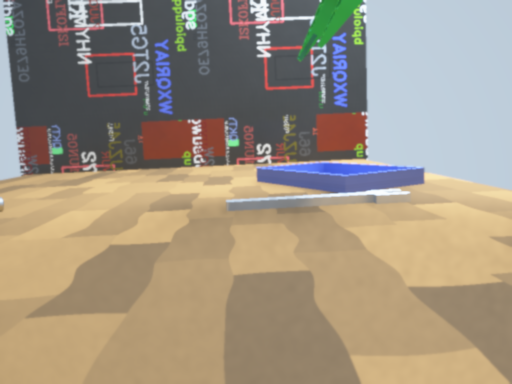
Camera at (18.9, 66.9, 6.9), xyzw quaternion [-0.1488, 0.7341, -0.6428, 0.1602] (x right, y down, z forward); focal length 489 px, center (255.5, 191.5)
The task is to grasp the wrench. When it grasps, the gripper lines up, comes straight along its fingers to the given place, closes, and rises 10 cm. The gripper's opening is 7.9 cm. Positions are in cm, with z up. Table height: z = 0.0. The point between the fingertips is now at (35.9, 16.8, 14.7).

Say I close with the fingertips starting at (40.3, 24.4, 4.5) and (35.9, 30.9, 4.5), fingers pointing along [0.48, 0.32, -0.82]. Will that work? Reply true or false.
false
